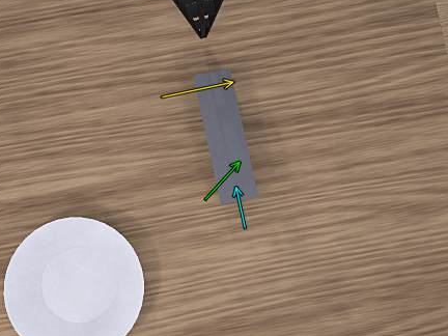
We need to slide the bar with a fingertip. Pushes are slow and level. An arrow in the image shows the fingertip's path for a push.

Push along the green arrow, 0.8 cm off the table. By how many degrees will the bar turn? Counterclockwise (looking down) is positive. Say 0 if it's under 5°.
26
